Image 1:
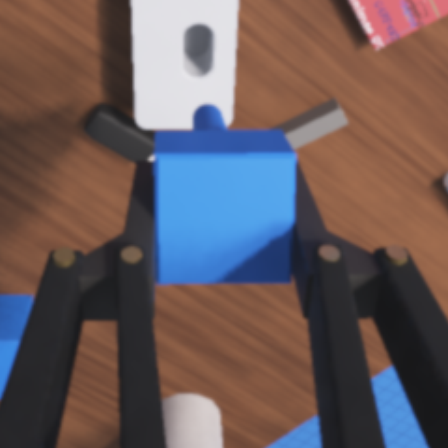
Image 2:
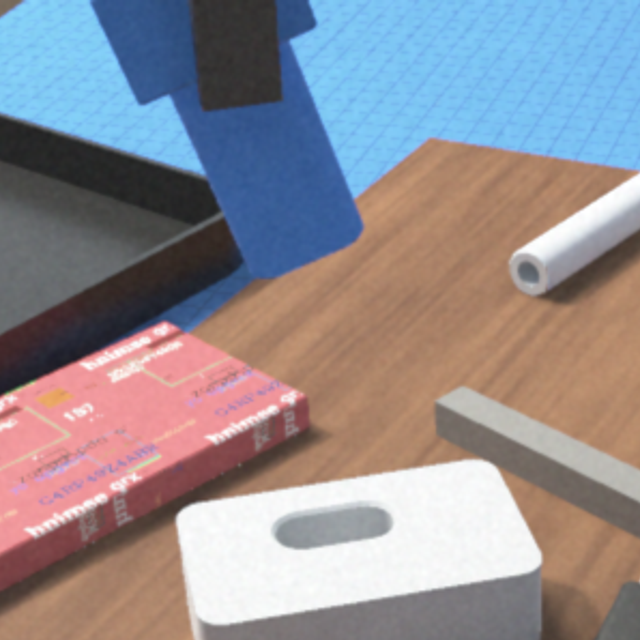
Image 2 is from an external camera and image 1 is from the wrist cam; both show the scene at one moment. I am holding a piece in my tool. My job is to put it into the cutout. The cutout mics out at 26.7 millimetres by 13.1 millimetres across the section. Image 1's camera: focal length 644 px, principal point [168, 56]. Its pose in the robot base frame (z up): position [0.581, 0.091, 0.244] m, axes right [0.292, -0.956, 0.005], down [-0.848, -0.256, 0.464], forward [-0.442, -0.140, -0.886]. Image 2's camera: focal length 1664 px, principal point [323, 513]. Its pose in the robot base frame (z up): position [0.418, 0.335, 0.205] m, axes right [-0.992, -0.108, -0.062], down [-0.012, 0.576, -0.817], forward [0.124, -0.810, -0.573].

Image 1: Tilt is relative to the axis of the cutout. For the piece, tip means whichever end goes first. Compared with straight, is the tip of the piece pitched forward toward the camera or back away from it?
The tip is pitched back away from the camera.

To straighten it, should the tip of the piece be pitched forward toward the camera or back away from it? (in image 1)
The tip should be pitched forward toward the camera.

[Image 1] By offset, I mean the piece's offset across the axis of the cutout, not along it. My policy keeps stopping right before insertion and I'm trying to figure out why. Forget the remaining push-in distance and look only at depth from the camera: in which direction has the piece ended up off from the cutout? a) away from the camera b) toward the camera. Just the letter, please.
b

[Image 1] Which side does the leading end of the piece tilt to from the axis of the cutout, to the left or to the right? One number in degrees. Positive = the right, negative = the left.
-2

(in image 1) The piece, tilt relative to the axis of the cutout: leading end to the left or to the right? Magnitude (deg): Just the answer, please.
left, 2°
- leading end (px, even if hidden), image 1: [207, 136]
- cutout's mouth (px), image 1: [197, 52]
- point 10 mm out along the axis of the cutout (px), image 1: [198, 63]
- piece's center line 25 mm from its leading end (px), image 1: [212, 160]
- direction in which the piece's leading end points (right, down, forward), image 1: [0.00, -0.18, 0.98]
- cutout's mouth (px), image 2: [334, 524]
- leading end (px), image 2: [309, 253]
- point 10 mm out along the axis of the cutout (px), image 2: [332, 486]
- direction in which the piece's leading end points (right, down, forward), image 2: [0.35, 0.73, 0.58]
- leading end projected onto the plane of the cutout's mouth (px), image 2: [329, 524]
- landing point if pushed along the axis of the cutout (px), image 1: [198, 49]
